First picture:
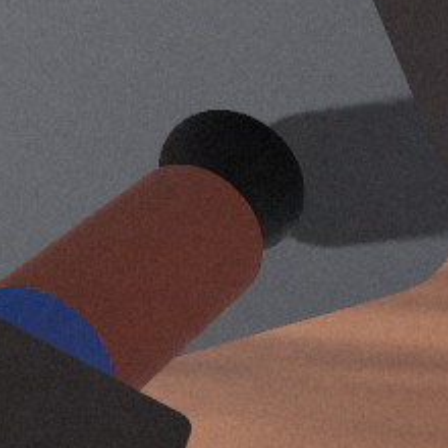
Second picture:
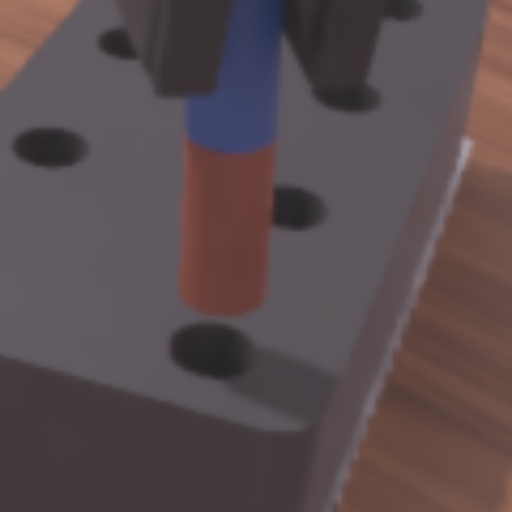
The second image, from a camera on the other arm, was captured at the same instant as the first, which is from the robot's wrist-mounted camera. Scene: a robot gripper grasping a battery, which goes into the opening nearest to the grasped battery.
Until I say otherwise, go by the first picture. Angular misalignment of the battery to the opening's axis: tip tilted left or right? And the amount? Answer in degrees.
right, 5°
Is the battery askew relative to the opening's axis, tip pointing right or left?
right
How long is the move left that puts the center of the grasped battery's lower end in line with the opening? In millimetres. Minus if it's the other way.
0.6
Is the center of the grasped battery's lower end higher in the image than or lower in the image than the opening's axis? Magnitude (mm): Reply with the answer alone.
lower, 0.4 mm
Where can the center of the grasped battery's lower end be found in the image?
(196, 233)
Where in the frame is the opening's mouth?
(231, 182)
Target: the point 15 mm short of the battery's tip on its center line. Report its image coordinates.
(93, 318)
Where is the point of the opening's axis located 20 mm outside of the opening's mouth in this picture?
(127, 291)
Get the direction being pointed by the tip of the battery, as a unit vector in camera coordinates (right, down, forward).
[0.23, -0.47, 0.85]
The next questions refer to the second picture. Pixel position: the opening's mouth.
(212, 350)
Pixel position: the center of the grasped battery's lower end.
(222, 295)
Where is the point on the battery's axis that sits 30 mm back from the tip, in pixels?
(233, 70)
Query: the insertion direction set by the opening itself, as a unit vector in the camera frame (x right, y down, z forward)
[0.00, 0.70, 0.71]
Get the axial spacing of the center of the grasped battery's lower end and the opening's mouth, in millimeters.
9.0 mm
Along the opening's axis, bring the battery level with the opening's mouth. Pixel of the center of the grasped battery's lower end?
(214, 353)
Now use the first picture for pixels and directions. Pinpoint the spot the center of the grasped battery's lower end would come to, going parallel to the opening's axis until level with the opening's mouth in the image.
(238, 188)
